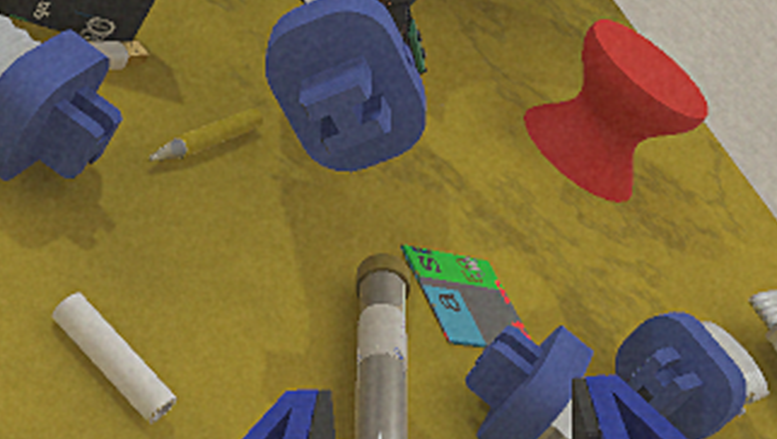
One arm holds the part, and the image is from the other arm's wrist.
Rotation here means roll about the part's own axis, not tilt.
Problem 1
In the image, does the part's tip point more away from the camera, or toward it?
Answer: toward
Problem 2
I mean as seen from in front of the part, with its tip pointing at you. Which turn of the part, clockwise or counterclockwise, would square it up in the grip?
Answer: clockwise
